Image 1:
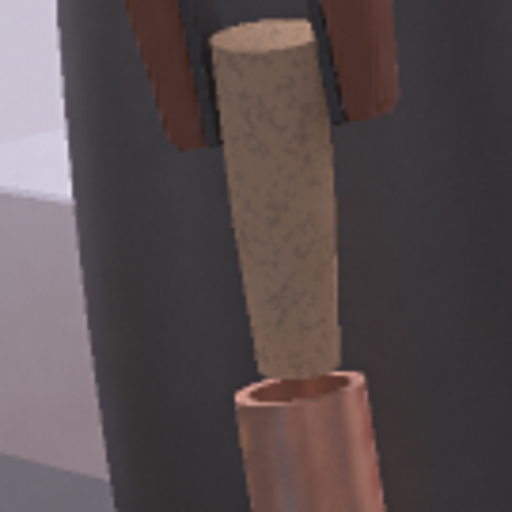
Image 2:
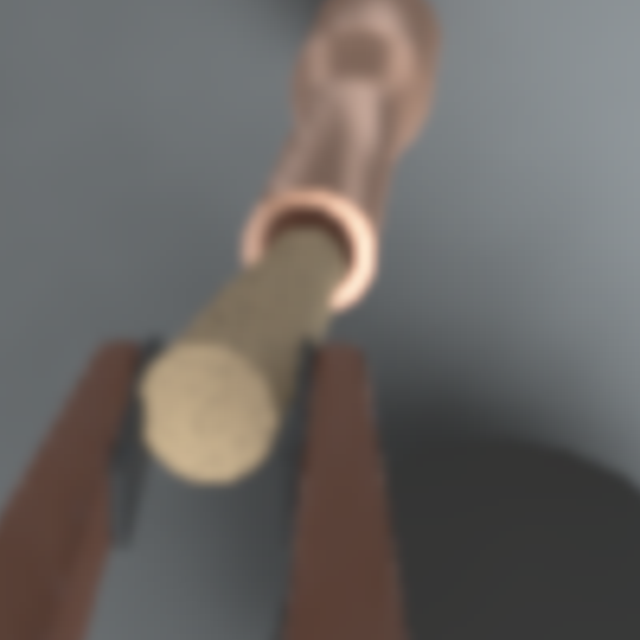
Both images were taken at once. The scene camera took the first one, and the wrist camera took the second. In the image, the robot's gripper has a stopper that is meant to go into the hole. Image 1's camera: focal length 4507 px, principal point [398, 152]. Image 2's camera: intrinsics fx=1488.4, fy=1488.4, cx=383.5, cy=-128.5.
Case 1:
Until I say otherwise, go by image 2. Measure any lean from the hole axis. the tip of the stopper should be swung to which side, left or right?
left
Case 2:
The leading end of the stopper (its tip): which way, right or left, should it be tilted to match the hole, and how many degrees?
Left, 7°
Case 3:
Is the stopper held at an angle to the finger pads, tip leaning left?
no
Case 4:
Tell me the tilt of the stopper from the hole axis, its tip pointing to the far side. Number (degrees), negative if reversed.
4
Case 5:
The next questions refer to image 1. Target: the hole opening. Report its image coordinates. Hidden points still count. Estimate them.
[299, 388]
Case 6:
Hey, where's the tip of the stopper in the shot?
[299, 365]
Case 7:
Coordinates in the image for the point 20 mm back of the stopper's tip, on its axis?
[284, 214]
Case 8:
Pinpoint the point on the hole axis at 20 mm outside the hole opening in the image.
[275, 232]
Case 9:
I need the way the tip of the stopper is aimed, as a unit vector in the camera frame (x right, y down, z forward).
[0.09, 0.95, 0.29]
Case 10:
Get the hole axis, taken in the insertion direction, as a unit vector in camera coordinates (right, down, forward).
[0.14, 0.97, 0.17]
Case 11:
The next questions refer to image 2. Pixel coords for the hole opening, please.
[308, 251]
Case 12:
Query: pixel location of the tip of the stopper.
[305, 268]
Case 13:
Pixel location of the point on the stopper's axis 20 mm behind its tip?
[265, 326]
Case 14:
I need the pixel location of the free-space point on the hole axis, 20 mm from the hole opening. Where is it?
[284, 324]
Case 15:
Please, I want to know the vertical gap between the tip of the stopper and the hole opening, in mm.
2.6
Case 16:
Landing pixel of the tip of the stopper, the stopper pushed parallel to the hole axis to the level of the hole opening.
[308, 259]
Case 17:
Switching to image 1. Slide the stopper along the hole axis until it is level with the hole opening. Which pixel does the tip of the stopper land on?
[302, 386]
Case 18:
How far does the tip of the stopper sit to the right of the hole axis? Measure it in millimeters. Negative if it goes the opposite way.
0.3
